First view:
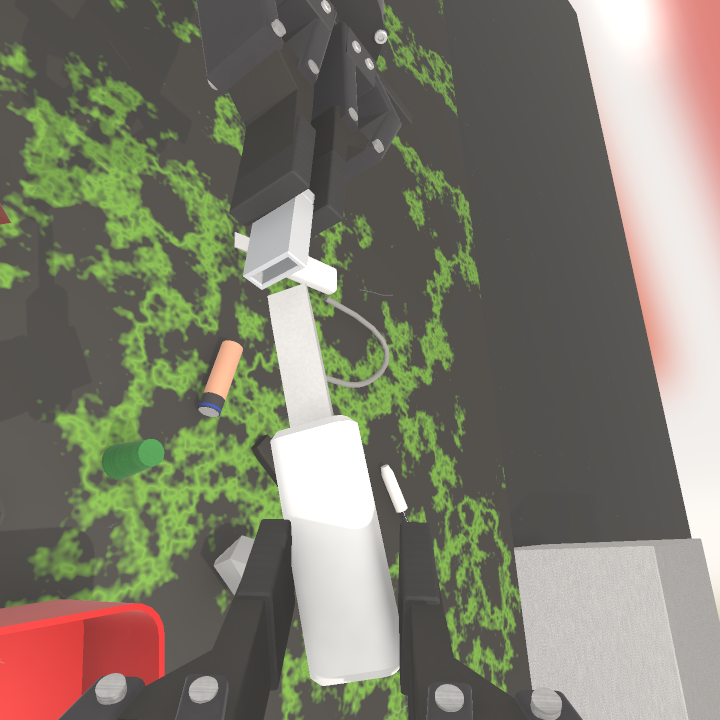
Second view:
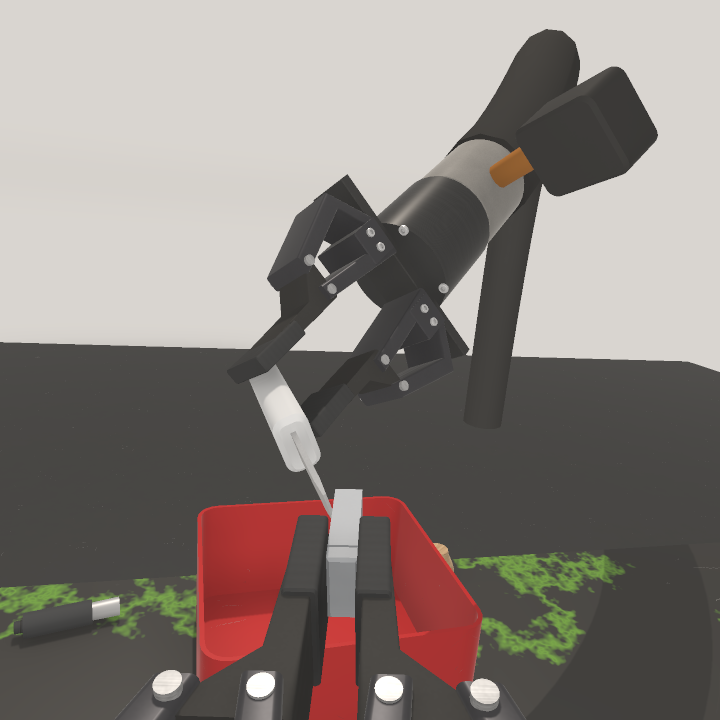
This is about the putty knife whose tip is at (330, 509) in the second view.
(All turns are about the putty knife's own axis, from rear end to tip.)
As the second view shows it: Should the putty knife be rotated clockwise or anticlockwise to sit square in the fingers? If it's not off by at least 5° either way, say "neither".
Anticlockwise
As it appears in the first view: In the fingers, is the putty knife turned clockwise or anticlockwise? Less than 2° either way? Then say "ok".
Anticlockwise
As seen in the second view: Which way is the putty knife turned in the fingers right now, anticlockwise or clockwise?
Clockwise
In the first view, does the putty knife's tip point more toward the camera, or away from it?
Away
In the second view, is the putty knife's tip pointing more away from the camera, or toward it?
Toward
